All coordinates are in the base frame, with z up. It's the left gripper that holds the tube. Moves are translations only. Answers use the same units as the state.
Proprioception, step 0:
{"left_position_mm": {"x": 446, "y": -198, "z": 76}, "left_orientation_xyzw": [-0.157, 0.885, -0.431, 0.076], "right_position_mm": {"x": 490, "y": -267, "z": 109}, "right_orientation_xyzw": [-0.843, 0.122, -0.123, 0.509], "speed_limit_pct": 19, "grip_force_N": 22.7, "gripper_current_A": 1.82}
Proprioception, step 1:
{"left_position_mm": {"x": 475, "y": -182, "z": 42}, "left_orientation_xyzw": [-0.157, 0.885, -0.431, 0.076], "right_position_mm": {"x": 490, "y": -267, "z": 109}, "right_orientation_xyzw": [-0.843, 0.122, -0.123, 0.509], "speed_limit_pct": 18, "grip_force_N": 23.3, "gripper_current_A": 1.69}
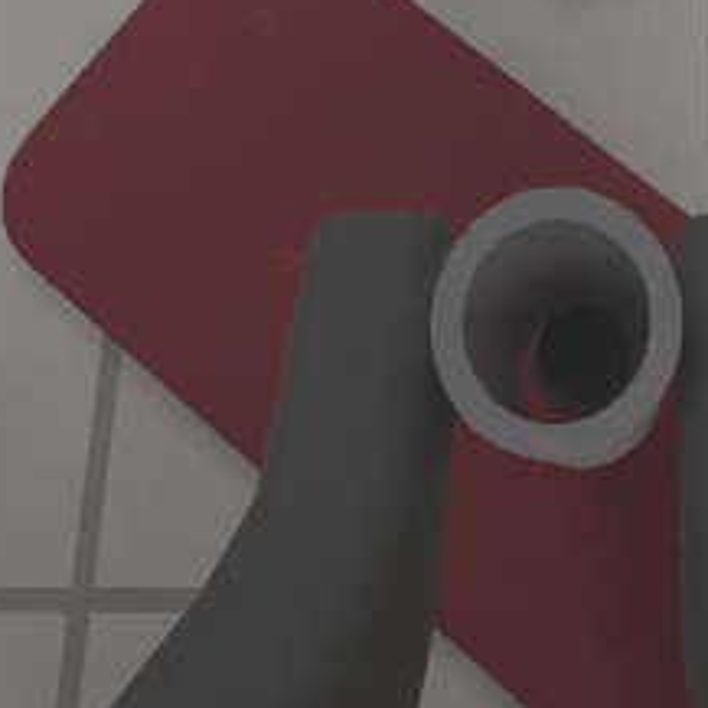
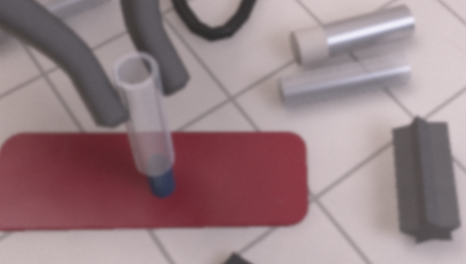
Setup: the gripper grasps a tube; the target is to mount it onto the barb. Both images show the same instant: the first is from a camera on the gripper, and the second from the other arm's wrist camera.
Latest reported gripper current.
1.69 A

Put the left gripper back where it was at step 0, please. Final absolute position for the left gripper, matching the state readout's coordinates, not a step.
{"x": 446, "y": -198, "z": 76}

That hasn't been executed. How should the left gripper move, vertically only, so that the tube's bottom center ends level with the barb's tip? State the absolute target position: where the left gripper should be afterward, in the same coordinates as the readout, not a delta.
{"x": 475, "y": -182, "z": 42}
